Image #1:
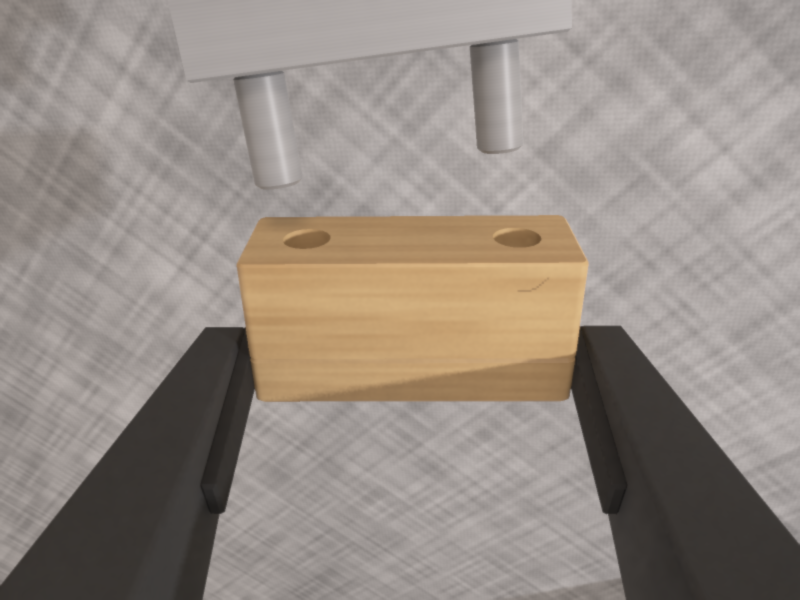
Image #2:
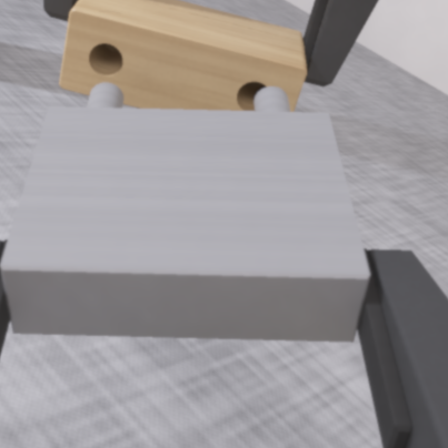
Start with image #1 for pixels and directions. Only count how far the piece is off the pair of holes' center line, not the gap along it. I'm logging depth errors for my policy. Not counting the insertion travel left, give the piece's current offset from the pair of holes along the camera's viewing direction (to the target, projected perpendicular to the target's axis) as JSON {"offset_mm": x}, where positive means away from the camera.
{"offset_mm": -1}

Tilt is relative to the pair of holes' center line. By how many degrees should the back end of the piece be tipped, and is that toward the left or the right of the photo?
6°, toward the right.

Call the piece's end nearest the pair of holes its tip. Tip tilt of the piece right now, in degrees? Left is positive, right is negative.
-6°

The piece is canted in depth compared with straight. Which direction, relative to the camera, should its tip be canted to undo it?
Away from the camera

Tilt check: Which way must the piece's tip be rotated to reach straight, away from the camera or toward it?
The tip must be rotated 7° away from the camera.

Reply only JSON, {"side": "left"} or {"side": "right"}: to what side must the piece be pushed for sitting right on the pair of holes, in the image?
{"side": "right"}
